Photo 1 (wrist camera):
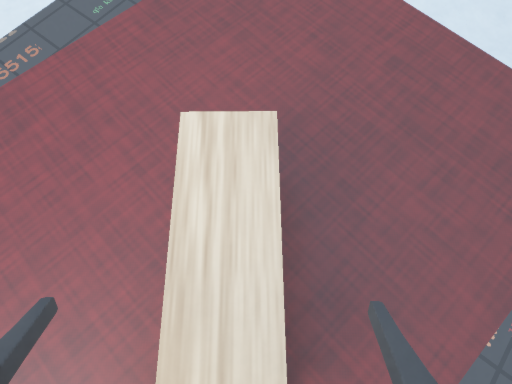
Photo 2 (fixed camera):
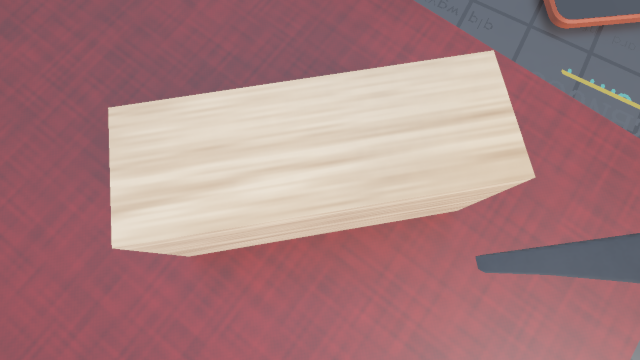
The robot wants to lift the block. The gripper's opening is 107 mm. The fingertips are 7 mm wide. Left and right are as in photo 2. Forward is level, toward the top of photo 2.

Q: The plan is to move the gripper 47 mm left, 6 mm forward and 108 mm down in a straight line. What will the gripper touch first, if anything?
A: The block
